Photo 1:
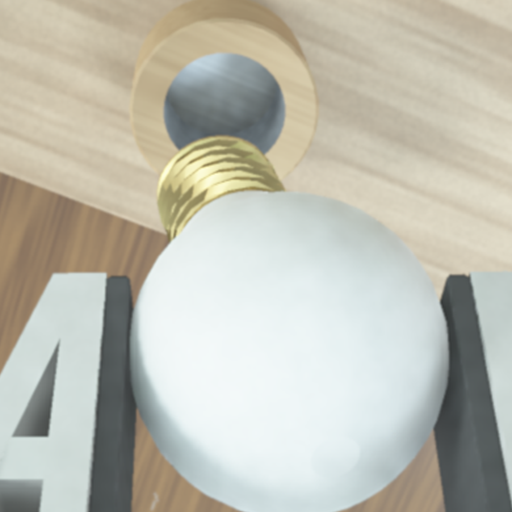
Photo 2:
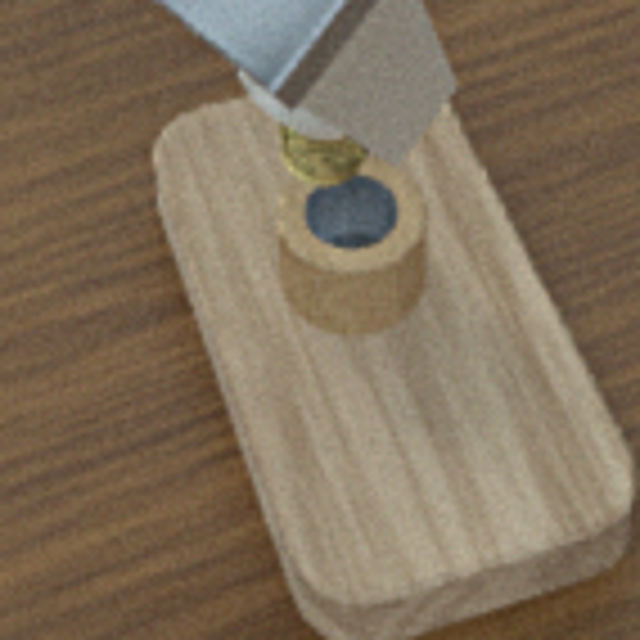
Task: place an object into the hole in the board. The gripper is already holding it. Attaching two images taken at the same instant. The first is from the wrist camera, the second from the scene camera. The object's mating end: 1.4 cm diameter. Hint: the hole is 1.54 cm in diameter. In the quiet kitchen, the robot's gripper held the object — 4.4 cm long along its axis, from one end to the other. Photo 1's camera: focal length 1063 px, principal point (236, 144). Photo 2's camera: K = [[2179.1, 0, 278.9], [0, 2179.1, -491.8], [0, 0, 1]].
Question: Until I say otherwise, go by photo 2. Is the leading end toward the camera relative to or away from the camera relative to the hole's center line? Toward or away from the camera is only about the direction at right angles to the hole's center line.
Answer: Toward

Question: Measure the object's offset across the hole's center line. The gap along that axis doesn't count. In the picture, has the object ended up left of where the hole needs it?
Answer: Yes

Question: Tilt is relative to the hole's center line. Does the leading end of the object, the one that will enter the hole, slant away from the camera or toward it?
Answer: away

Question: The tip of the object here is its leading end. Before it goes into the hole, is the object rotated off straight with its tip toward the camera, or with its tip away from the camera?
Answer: It's rotated with its tip away from the camera.
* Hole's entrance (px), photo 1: (224, 112)
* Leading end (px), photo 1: (215, 188)
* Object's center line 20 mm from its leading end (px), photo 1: (258, 284)
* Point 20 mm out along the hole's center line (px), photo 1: (230, 167)
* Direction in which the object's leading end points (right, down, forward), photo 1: [-0.22, -0.42, 0.88]
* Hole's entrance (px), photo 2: (351, 211)
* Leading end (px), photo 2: (323, 148)
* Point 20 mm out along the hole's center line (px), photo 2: (349, 122)
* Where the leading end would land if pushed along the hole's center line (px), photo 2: (326, 218)
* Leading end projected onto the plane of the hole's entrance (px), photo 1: (212, 142)

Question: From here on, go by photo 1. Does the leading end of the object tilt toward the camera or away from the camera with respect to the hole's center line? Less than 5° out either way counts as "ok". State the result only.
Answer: Toward

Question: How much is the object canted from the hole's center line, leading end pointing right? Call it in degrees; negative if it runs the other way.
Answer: -10
